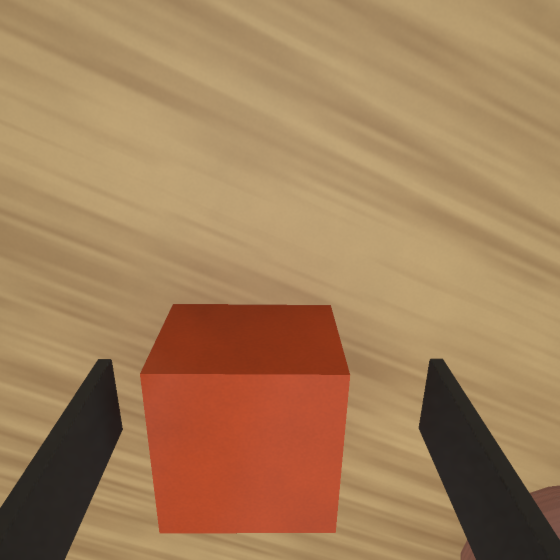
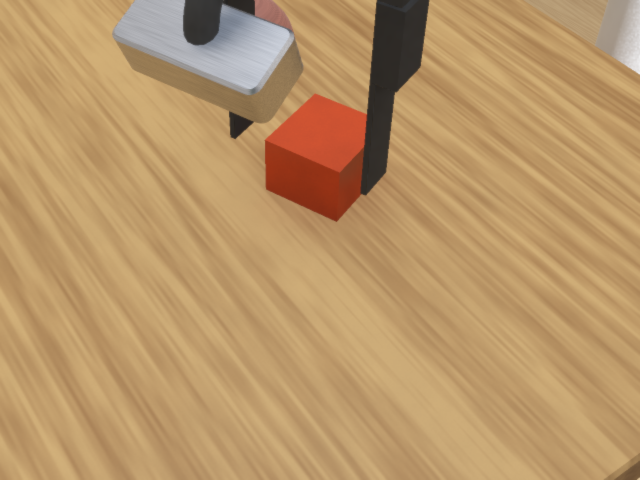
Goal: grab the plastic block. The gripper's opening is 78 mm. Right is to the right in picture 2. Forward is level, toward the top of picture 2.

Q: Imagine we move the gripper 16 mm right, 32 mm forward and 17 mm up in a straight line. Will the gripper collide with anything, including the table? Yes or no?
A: No
